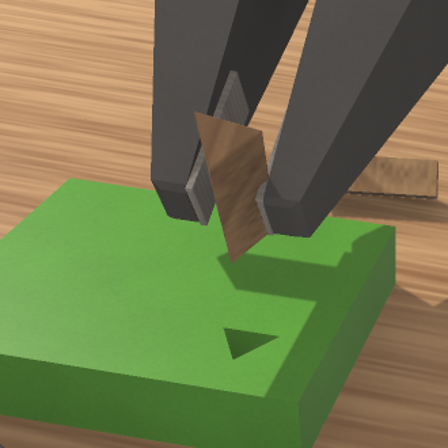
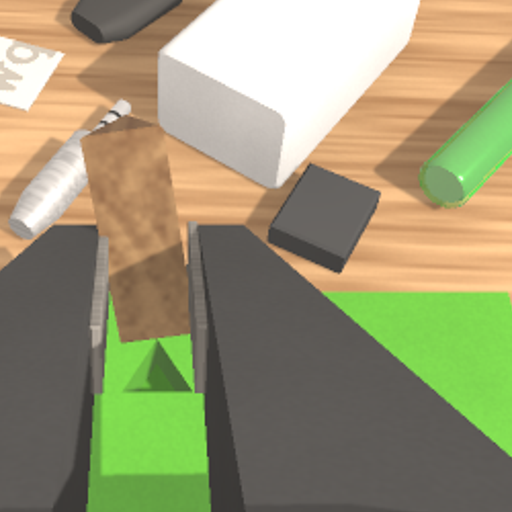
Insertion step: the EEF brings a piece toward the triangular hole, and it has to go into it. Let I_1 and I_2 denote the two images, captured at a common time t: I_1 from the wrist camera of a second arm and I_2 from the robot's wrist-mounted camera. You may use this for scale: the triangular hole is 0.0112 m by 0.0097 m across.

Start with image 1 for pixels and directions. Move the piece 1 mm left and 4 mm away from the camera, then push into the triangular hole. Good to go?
No. That move goes the wrong way. Tilt the piece's top 3° right and 32° away from the camera, pivoting on its tip. Move the piece 1 mm left and 4 mm toward the camera. Then push it straight in.
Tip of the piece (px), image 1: (242, 234)
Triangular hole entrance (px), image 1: (245, 341)
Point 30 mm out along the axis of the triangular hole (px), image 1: (228, 191)
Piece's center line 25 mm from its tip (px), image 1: (225, 154)
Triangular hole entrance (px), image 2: (157, 373)
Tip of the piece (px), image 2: (159, 328)
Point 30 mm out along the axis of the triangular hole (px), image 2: (158, 263)
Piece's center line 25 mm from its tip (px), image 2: (128, 159)
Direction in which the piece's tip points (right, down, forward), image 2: [0.15, 0.92, 0.36]
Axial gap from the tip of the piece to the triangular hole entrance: 20 mm
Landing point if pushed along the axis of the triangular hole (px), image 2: (158, 396)
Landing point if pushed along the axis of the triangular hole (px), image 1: (251, 329)
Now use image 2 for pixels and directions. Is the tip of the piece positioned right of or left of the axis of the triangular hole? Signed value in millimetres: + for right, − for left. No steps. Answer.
0
